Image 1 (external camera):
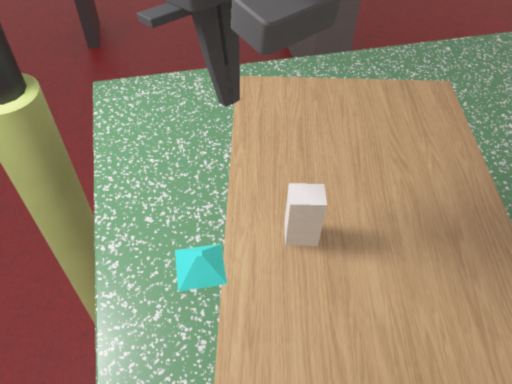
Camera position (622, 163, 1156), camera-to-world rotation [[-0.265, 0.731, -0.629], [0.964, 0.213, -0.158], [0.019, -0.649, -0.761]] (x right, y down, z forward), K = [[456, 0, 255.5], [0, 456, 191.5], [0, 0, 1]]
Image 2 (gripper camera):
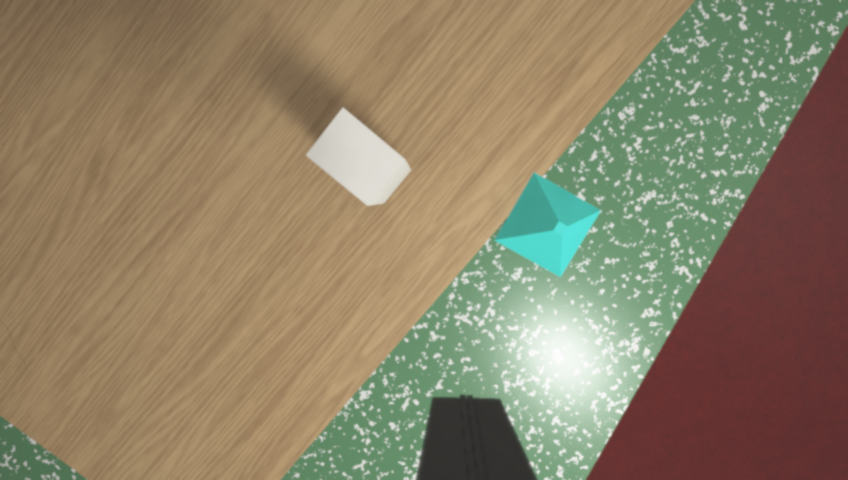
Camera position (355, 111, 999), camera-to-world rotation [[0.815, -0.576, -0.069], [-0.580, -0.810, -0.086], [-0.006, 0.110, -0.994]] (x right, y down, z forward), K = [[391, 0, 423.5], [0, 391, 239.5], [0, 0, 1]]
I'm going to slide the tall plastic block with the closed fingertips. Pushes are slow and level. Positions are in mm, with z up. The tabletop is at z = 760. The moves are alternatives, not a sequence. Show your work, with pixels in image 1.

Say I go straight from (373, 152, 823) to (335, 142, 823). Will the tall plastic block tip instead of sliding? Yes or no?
Center of mass: (304, 215)
Path: (309, 227) to (306, 193)
The push is 63 mm up, and the edge of the base is 13 mm past the center of mass.
Tipping takes table friction over about 0.2, and most tables have more.
Answer: Yes

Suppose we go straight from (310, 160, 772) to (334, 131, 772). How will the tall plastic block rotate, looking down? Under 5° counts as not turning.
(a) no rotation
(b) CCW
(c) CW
Center of mass: (304, 215)
Path: (323, 210) to (292, 221)
Looking along the push, its line passes 12 mm right of the center of mass.
Pushing on the right turns it counterclockwise.
Answer: b
